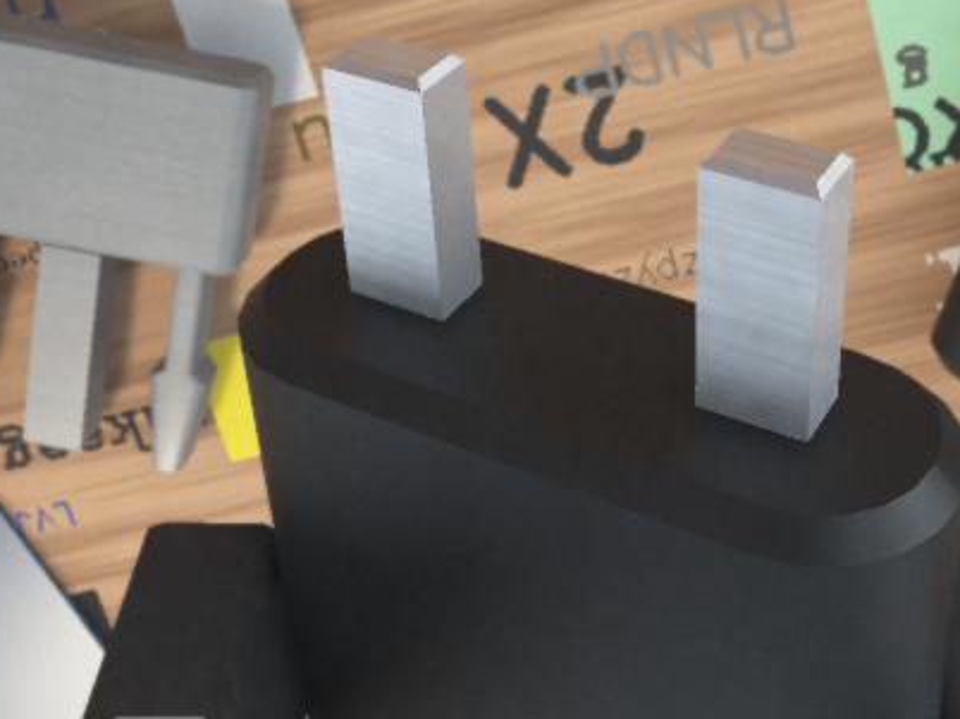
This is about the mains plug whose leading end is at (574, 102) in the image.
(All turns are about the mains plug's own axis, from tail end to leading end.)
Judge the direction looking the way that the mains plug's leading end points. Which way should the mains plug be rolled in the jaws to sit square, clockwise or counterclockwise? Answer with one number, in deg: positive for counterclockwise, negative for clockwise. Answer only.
-26.0
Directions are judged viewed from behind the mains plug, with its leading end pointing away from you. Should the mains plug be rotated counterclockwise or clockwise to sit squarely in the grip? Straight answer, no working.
clockwise
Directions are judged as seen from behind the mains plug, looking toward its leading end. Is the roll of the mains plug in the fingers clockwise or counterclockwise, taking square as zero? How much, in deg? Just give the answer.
26.0 degrees counterclockwise
